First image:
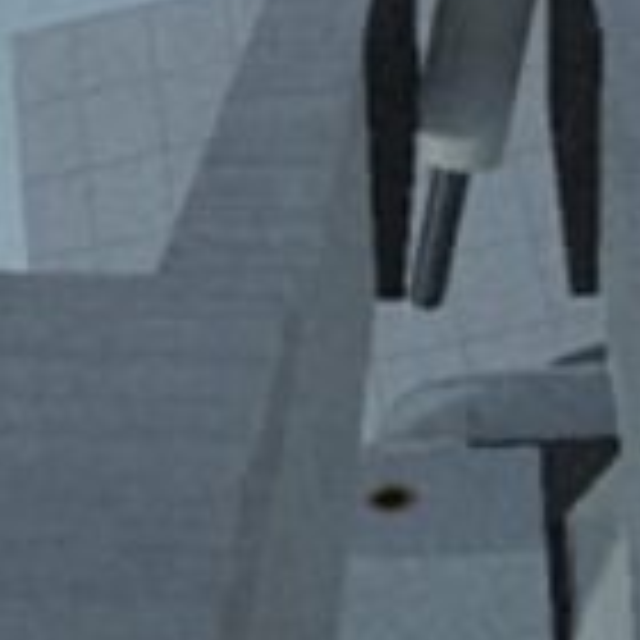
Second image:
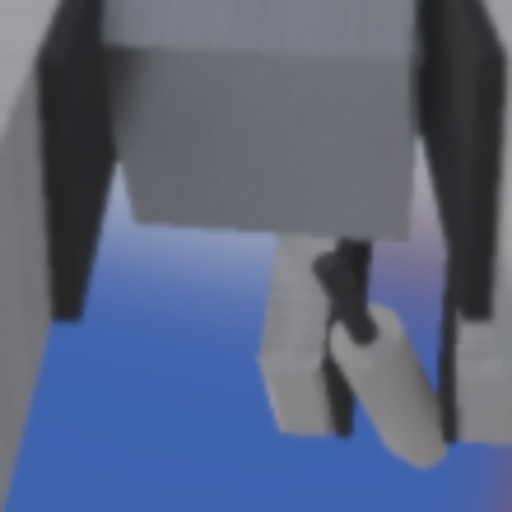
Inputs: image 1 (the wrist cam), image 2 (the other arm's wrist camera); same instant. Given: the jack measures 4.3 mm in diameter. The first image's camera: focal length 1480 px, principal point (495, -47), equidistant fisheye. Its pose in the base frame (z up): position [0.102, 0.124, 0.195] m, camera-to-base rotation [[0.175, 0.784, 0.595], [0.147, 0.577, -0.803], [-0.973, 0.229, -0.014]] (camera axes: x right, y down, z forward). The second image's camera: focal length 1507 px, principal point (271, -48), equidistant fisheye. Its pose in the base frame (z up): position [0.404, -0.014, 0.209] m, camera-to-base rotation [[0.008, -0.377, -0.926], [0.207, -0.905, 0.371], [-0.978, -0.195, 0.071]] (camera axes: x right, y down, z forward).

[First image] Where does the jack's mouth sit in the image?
(391, 498)
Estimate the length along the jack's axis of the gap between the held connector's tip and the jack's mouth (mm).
30.0 mm
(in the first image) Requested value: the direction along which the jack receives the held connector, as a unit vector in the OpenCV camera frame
[0.07, 0.97, 0.25]
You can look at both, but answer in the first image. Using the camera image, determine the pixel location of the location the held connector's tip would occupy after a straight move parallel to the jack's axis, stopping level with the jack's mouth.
(447, 527)
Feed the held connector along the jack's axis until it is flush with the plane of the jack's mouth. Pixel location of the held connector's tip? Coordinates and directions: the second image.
(314, 106)
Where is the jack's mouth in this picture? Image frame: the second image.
(242, 150)
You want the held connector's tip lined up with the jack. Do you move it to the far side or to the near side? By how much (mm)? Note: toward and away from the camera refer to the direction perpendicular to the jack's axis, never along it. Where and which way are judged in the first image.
far side, 7.1 mm
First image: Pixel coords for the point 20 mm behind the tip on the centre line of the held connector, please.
(459, 134)
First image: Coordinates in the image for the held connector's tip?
(425, 303)
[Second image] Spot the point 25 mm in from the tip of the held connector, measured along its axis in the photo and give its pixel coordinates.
(379, 362)
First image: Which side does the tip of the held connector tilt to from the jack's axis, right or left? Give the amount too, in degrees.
left, 15°
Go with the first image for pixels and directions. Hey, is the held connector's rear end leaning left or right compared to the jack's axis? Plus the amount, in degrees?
right, 15°
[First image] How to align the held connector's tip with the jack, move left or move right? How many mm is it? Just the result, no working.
left, 6.2 mm
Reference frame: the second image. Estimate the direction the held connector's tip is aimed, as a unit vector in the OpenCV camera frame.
[-0.32, -0.69, -0.65]
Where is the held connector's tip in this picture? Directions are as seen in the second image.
(325, 261)
